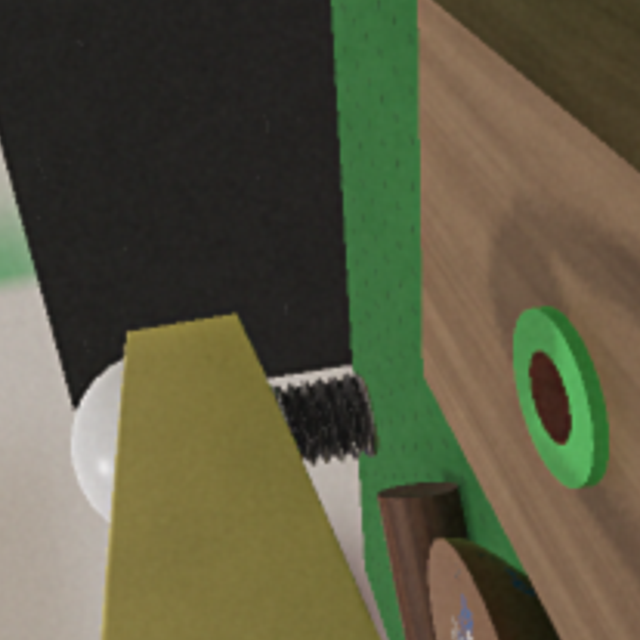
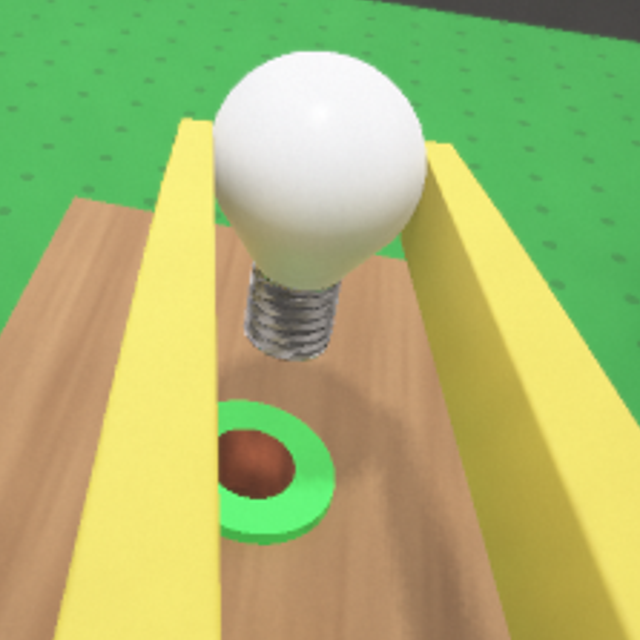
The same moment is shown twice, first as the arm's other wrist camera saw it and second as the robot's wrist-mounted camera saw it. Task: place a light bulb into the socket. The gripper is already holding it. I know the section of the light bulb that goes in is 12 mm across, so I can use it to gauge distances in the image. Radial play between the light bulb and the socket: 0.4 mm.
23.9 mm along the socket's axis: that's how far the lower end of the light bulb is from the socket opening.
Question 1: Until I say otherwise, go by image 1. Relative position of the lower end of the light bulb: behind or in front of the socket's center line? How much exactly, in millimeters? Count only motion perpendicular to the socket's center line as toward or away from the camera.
in front, 1 mm
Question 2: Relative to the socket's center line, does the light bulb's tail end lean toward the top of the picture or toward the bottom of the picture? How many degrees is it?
0°
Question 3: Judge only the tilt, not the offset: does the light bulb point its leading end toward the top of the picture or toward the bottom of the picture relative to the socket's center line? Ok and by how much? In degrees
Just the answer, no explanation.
0°
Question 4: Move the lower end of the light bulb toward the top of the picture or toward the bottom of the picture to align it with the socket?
down
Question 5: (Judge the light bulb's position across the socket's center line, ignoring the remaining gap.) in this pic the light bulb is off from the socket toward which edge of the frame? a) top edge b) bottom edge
a
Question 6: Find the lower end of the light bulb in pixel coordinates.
(367,413)
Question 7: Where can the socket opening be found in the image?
(549,397)
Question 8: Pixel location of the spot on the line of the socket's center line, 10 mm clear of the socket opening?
(472,409)
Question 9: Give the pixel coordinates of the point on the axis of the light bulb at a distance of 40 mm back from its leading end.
(79,458)
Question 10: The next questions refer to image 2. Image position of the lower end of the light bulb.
(286,333)
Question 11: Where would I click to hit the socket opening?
(251,462)
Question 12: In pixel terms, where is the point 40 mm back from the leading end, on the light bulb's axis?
(330,68)
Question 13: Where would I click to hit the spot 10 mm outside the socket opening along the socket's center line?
(259,409)
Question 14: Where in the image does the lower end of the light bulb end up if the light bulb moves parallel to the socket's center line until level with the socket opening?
(264,465)
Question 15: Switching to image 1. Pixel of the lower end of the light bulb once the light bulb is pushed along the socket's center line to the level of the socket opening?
(550,385)
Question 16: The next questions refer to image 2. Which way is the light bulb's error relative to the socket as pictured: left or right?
Right
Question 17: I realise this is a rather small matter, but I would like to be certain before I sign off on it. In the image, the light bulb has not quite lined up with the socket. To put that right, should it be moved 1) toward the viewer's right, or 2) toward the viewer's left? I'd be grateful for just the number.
2
